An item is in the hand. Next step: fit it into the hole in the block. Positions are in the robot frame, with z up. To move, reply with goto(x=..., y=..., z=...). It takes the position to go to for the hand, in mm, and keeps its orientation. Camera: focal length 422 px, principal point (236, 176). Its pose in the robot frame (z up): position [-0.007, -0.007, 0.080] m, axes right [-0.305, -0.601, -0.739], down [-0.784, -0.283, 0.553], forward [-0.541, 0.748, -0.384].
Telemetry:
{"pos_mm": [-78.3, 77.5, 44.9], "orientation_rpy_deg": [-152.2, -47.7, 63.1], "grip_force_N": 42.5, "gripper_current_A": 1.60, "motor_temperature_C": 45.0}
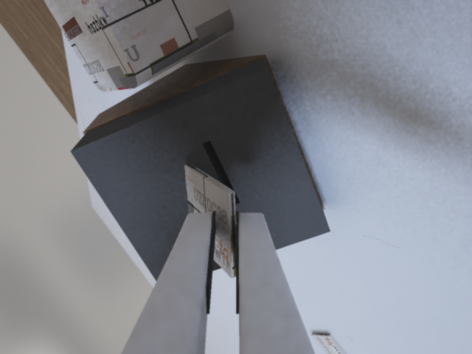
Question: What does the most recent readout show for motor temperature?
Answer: 45.0 C

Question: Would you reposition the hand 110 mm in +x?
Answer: goto(x=31.7, y=77.5, z=44.9)
